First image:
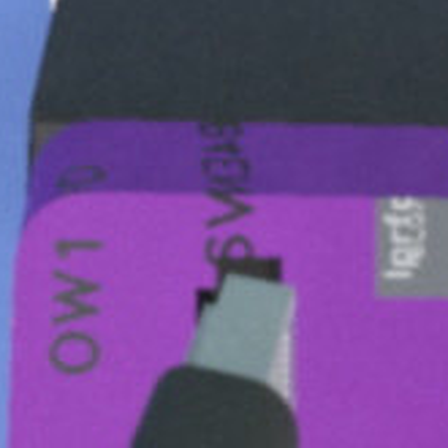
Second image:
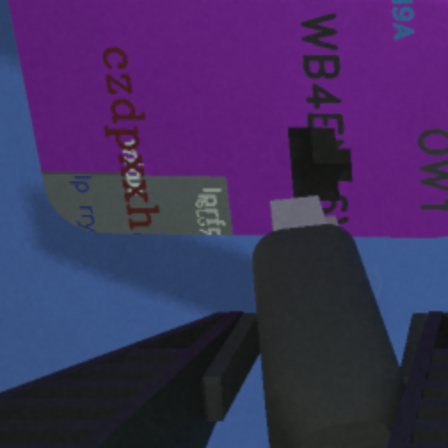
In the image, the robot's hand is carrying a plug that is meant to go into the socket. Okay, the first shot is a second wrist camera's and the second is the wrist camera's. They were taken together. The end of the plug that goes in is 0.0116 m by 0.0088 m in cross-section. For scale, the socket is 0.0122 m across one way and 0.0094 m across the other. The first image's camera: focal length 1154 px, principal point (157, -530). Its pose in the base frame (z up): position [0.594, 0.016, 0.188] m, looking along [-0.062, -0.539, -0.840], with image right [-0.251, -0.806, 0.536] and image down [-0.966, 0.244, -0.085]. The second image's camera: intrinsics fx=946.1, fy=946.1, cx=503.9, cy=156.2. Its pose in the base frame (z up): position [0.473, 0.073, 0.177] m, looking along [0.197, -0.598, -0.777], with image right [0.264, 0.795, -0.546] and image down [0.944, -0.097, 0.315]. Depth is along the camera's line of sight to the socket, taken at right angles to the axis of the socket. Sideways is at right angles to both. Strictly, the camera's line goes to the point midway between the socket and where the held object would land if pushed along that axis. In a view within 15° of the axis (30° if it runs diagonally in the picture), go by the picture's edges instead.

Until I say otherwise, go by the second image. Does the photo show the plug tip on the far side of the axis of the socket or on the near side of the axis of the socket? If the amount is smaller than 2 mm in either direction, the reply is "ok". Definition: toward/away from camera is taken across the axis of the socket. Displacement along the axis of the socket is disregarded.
far side
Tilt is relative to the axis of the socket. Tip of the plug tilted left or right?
Left
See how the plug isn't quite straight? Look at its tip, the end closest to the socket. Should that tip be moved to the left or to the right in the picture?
Right
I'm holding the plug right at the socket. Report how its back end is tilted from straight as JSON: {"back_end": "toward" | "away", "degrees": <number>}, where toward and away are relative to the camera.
{"back_end": "toward", "degrees": 12}
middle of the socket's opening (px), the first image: (248, 316)
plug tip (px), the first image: (261, 340)
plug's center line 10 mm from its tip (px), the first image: (238, 415)
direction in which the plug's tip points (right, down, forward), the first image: [0.29, 0.05, 0.96]
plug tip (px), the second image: (297, 235)
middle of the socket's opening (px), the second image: (314, 164)
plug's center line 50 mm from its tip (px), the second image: (340, 434)
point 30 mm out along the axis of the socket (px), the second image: (264, 258)
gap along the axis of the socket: 13.3 mm
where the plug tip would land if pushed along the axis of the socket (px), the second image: (316, 196)
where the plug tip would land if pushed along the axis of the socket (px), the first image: (249, 263)
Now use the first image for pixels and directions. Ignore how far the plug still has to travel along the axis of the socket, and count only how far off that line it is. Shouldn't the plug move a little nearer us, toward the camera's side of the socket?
No
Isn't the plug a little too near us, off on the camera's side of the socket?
Yes
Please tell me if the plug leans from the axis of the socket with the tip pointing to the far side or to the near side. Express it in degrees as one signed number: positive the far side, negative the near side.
-1
